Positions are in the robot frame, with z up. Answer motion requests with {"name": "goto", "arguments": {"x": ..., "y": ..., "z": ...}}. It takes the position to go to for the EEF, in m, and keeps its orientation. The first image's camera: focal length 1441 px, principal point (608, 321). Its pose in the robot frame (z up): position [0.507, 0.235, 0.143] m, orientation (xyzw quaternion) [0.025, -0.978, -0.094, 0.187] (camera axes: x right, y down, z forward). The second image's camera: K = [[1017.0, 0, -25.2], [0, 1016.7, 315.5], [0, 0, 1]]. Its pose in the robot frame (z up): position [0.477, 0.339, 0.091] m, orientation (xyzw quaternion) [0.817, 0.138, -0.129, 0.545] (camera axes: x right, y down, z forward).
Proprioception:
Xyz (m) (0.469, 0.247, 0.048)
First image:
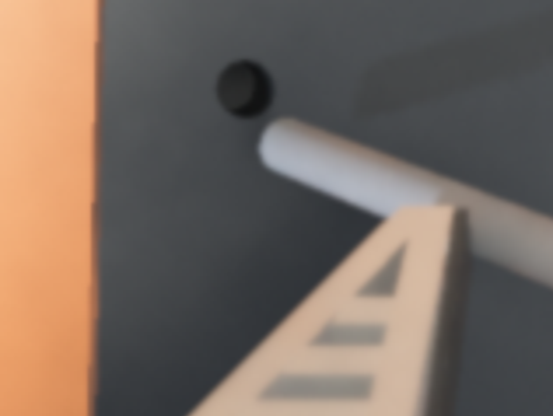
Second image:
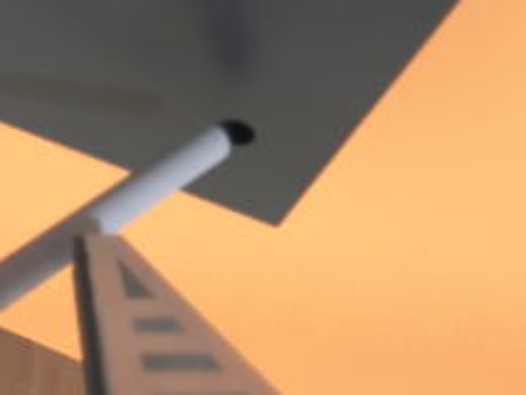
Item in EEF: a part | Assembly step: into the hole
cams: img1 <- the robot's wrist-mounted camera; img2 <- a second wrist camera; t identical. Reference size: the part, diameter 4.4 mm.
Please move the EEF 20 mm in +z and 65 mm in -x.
{"name": "goto", "arguments": {"x": 0.404, "y": 0.247, "z": 0.068}}

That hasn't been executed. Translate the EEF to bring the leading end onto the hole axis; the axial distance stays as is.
{"name": "goto", "arguments": {"x": 0.471, "y": 0.243, "z": 0.048}}
